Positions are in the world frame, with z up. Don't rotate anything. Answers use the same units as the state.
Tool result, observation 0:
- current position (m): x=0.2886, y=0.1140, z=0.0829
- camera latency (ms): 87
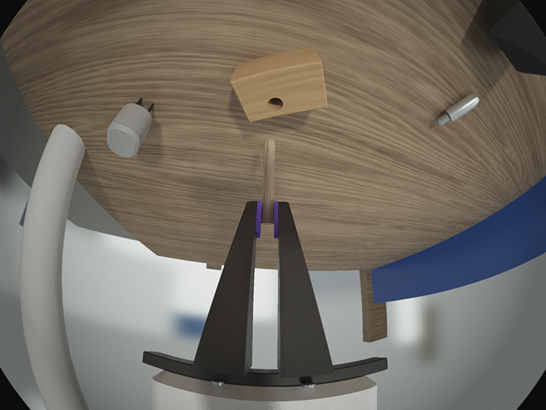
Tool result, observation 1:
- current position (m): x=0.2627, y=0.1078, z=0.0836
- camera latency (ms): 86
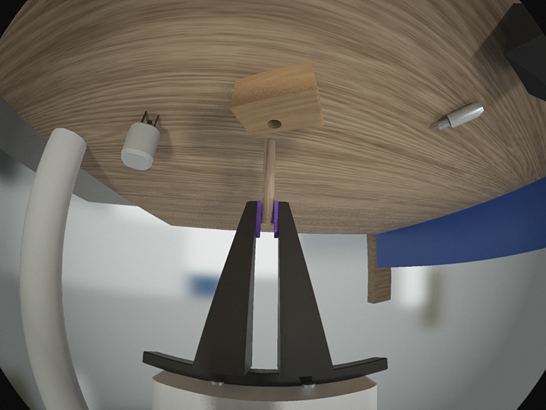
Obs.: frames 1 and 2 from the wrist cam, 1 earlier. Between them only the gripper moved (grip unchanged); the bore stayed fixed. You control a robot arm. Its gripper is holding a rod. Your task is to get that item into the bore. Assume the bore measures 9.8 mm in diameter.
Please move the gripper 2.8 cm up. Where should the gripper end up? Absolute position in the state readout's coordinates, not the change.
x=0.2627, y=0.1078, z=0.1116
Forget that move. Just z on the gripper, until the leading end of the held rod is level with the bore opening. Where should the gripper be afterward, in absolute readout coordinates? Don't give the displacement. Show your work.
Now at x=0.2627, y=0.1078, z=0.0836
Move by x=0.0000, y=0.0000, z=-0.0066
x: 0.2627 + 0.0000 = 0.2627
y: 0.1078 + 0.0000 = 0.1078
z: 0.0836 - 0.0066 = 0.0770
So: x=0.2627, y=0.1078, z=0.0770
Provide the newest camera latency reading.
86 ms
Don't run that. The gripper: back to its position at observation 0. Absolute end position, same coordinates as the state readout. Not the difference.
x=0.2886, y=0.1140, z=0.0829
